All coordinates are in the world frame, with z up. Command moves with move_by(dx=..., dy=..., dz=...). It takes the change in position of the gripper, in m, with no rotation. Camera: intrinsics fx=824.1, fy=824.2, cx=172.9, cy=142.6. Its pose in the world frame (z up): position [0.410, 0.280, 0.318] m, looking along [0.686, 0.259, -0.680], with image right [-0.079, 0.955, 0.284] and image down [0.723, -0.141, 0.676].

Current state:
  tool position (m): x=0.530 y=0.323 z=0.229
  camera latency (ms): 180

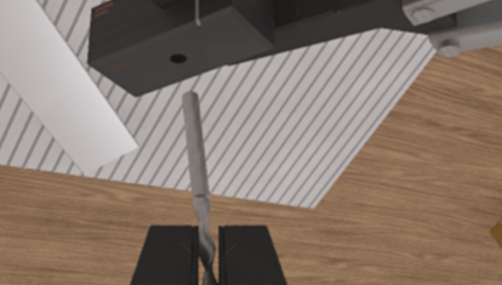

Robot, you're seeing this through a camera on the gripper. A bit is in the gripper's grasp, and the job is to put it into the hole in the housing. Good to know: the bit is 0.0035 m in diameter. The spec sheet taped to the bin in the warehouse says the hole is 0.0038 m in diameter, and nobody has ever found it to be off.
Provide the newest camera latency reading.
180 ms
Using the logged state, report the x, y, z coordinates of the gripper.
x=0.530 y=0.323 z=0.229
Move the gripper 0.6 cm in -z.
move_by(dx=0.000, dy=0.000, dz=-0.006)
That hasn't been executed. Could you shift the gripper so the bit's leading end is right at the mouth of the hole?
move_by(dx=0.000, dy=0.001, dz=-0.012)
